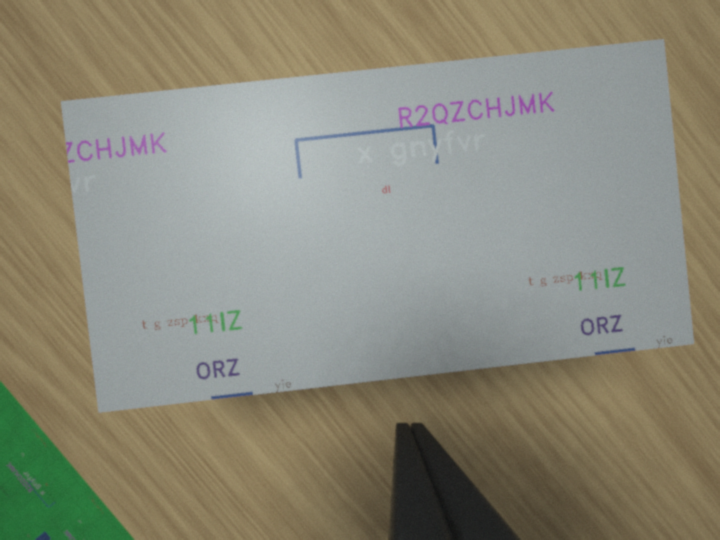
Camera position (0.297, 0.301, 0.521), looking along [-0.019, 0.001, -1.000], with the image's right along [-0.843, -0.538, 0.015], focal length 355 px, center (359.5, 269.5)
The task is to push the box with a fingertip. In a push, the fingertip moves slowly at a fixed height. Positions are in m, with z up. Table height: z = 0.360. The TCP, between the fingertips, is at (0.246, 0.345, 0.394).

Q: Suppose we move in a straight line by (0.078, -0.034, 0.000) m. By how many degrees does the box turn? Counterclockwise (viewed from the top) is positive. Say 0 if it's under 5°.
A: -30

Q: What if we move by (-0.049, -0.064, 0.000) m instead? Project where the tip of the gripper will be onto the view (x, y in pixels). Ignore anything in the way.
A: (618, 367)

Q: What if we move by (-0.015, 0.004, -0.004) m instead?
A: (435, 469)

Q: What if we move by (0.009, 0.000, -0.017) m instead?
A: (384, 412)

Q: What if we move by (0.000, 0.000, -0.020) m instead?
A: (401, 420)
